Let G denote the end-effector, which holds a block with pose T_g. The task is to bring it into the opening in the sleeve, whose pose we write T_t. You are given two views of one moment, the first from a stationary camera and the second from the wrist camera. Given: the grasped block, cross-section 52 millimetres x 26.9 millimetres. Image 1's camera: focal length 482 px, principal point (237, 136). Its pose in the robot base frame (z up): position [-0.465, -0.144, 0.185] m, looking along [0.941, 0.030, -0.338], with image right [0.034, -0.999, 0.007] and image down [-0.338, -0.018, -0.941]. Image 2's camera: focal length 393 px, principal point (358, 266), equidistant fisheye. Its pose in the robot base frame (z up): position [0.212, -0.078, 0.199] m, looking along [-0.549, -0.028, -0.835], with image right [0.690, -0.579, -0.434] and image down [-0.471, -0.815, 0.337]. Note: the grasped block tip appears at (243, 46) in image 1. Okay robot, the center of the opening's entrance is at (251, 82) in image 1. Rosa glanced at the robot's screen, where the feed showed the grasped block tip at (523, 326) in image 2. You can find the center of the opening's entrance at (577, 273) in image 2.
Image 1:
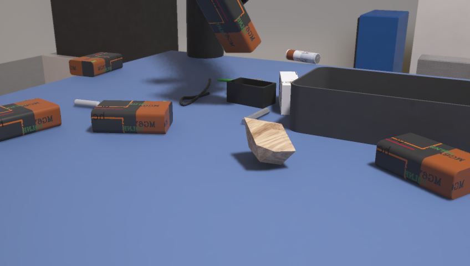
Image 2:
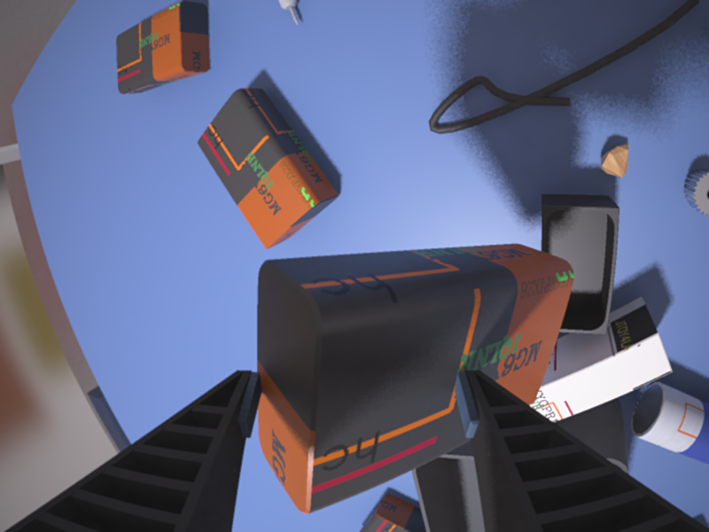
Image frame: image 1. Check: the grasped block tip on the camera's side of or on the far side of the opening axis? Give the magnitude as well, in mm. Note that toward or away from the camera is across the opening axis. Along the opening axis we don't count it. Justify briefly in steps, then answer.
Image 1: tip at (243, 46), opening at (251, 82)
Image 2: tip at (523, 326), opening at (577, 273)
Let g be the gap along the axis, d the offset away from image 1's camera, and s the offset to the right in image 1
s ≈ -11.9 mm
In image 1 it looks 46.1 mm out along the axis: 0.97 g + 0.23 d = 46.1
In image 2 it looks -21.3 mm across the axis (right is positive): 0.95 d + 0.31 s = -21.3
Solving: g = 51.9 mm, d = -18.5 mm
Answer: camera's side, 18.5 mm

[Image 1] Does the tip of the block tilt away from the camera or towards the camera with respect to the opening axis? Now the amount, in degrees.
away, 19°

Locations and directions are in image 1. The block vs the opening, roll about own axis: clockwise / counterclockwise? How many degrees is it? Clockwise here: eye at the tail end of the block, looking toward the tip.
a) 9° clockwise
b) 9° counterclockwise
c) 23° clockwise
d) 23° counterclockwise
a

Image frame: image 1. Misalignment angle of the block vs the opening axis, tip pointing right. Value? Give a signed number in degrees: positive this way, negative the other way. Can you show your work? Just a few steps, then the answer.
Tip at (243, 46)
50 mm back along its center line: (226, 14)
If it were straight, that would be at (243, 7)
The difference has a component of 17.2 px left
At about 0.78 px/mm, that's 17.2 / 0.78 = 22.1 mm
Its tail end leans asin(22.1 / 50) = 26° that way, so its tip points right
Answer: 26

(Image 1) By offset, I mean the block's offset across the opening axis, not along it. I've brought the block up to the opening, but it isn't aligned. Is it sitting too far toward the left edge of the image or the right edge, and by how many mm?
The left edge, 11.9 mm

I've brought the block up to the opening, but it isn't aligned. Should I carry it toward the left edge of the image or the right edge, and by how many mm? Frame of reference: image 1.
The right edge, 11.9 mm

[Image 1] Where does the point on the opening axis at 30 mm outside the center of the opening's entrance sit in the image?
(251, 60)

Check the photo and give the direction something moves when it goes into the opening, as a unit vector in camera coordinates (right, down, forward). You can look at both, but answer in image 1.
[-0.01, 0.94, 0.34]

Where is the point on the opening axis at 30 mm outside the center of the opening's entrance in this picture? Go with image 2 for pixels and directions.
(583, 302)

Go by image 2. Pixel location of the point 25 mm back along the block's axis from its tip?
(476, 343)

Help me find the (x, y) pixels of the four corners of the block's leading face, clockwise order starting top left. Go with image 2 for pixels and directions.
(509, 241), (576, 265), (531, 408), (477, 374)

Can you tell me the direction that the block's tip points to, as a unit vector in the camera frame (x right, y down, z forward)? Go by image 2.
[0.83, -0.07, 0.56]

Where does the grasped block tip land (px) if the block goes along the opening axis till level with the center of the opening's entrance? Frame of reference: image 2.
(530, 271)

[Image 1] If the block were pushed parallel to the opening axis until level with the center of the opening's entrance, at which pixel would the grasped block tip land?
(242, 85)
